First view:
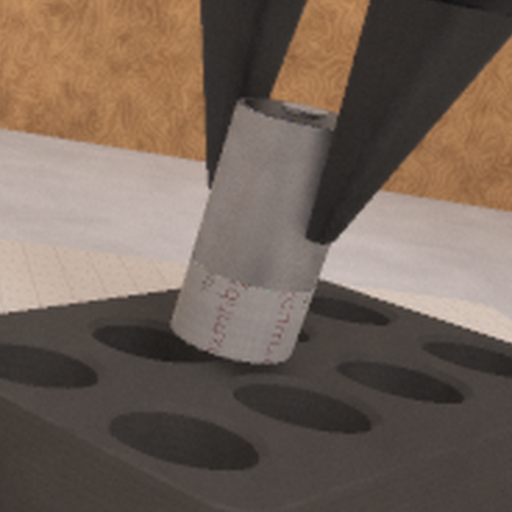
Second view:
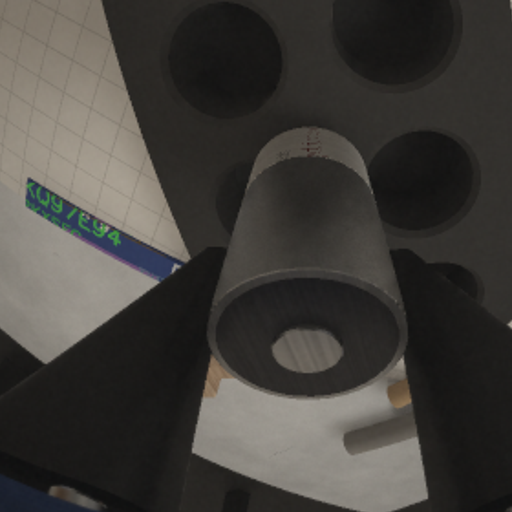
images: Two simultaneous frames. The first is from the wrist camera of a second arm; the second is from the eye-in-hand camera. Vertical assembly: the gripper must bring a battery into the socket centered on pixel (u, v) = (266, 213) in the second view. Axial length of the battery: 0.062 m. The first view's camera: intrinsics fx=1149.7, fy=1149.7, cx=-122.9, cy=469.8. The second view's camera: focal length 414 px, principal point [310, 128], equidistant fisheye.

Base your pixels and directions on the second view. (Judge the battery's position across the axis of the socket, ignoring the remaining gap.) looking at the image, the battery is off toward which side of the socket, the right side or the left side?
the right side
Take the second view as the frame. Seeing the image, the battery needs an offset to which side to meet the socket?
The left
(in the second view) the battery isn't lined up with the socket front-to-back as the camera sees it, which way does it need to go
back, away from the camera
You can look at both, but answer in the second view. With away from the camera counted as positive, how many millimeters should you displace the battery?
17.3 mm
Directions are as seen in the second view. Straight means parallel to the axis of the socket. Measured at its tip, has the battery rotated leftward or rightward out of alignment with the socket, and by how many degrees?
Leftward, 4°
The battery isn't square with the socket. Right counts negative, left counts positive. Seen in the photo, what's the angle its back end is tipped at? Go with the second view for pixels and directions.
-4°
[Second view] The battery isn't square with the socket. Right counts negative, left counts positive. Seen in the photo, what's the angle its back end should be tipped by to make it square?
4°
